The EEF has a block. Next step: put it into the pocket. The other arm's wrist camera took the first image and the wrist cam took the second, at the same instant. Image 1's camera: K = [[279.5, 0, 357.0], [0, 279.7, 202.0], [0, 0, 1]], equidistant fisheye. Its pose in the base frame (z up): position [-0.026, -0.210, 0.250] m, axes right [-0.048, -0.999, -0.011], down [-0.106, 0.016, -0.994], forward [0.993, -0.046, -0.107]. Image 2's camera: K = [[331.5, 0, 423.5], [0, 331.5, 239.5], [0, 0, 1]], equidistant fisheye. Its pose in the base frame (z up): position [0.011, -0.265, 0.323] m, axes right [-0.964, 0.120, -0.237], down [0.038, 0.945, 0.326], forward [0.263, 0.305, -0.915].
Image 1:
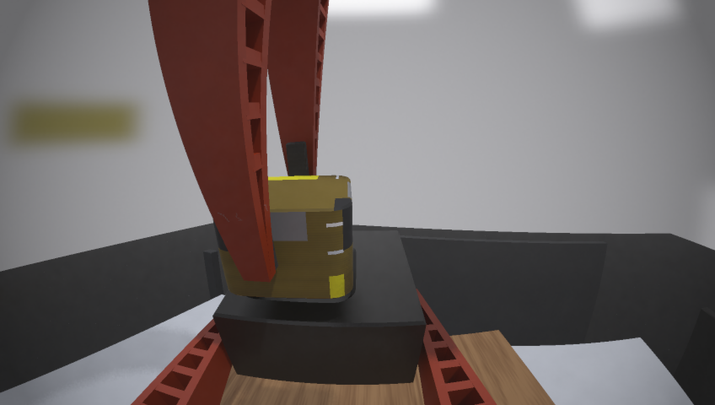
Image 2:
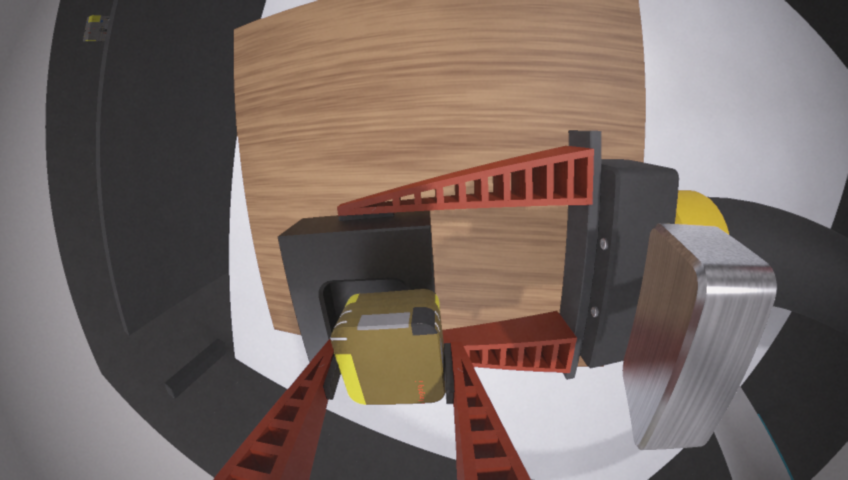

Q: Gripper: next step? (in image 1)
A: Twist the block 2° clockwise, as seen from its rear end. Shift the block 2.3 mm right and 13.2 mm to the far side. Then guide it straight in.

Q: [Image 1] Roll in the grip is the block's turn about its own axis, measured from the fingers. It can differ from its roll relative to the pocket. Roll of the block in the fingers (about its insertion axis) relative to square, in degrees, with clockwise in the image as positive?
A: -6°

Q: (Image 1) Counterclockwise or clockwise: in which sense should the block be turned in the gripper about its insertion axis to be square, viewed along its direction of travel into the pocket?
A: Clockwise
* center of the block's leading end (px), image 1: [295, 264]
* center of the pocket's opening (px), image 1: [302, 267]
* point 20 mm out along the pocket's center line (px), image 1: [297, 216]
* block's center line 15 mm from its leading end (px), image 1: [290, 219]
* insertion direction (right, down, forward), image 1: [0.00, 0.94, 0.33]
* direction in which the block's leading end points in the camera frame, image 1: [0.00, 0.95, 0.30]
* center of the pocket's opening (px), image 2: [367, 320]
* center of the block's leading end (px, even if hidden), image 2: [397, 330]
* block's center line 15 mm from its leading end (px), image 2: [392, 353]
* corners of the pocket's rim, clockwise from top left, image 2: [319, 284], [406, 280], [413, 353], [335, 354]
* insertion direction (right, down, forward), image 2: [0.01, -0.31, 0.95]
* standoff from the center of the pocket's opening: 9.5 mm
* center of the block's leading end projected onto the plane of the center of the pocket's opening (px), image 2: [399, 317]
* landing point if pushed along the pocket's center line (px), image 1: [298, 289]
